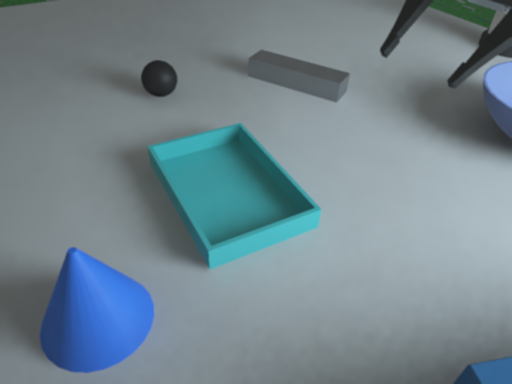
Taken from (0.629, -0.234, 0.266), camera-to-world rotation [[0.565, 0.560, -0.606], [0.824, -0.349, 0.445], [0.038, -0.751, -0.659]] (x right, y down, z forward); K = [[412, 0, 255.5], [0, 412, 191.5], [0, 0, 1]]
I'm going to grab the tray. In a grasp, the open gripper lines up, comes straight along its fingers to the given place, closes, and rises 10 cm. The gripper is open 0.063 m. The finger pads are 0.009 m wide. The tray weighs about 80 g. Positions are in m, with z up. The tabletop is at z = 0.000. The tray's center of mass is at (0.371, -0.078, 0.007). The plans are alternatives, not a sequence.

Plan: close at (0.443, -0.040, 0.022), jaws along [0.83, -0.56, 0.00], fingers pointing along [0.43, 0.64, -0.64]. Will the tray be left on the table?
Yes

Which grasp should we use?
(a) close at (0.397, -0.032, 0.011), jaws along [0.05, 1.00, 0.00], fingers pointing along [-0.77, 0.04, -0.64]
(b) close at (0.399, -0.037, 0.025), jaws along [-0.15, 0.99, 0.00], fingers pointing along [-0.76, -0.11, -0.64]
(a)
